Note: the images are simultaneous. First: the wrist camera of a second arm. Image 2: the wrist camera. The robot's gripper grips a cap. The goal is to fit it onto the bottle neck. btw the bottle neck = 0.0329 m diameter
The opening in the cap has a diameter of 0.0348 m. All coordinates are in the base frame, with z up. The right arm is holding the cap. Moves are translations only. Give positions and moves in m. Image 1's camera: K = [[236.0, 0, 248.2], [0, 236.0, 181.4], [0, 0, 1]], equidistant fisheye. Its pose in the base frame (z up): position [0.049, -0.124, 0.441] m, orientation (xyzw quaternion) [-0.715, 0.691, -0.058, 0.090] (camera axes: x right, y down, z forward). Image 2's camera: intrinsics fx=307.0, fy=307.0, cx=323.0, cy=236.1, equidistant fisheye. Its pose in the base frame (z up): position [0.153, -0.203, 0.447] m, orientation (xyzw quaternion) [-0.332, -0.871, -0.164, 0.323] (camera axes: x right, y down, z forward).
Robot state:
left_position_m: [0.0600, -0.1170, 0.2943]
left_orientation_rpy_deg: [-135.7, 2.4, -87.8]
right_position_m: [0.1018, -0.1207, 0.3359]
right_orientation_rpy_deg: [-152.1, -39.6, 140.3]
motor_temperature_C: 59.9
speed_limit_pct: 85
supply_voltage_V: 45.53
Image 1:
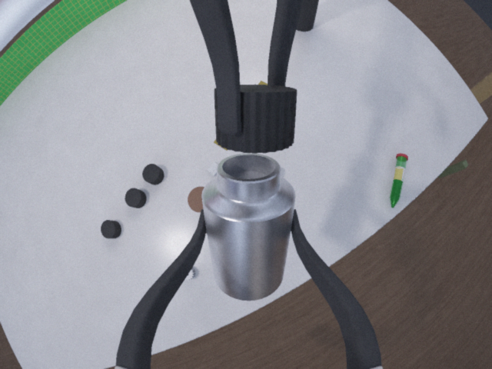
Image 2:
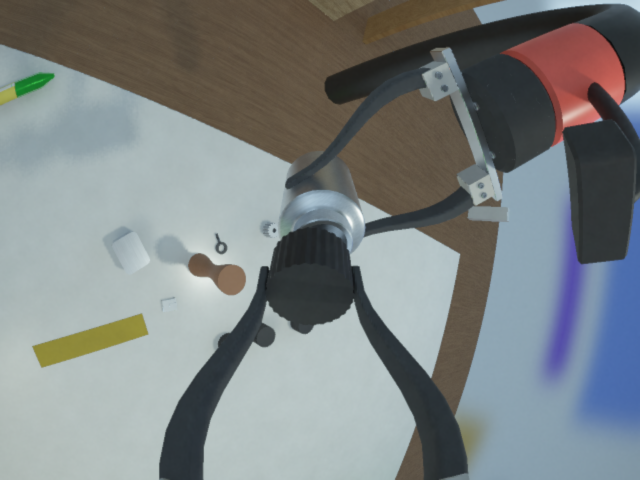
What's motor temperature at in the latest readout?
59.9 C
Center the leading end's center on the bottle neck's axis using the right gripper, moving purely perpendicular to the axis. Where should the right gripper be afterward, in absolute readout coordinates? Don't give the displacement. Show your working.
Now at [0.1018, -0.1207, 0.3359]
Move by [-0.0037, 0.0029, 0.0039]
x: 0.1018 - 0.0037 = 0.0981
y: -0.1207 + 0.0029 = -0.1178
z: 0.3359 + 0.0039 = 0.3398
Answer: [0.0981, -0.1178, 0.3398]
